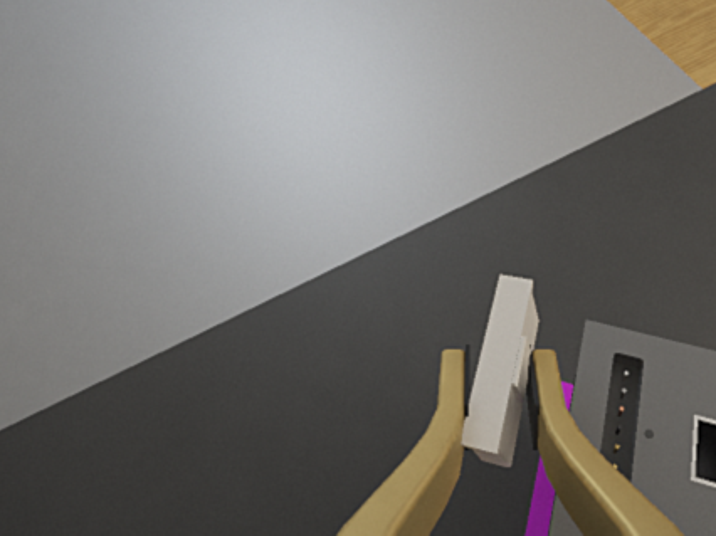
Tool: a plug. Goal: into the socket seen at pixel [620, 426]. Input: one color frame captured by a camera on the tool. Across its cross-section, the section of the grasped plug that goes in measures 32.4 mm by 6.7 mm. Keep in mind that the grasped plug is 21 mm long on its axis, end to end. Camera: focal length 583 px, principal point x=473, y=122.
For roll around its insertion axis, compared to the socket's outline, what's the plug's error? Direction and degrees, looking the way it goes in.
Counterclockwise 2°
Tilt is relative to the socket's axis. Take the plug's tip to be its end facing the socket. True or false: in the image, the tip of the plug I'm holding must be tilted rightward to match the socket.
False
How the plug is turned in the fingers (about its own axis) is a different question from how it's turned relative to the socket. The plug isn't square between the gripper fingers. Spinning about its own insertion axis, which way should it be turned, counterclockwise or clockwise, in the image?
counterclockwise
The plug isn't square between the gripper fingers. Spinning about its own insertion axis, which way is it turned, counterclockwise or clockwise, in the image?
clockwise
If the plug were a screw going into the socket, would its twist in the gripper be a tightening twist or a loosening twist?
It would be a tightening twist of 15 degrees.
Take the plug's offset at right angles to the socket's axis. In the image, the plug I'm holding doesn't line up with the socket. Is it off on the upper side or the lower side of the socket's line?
upper
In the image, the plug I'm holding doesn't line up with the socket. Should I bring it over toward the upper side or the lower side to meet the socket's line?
lower
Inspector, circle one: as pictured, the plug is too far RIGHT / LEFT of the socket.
Left
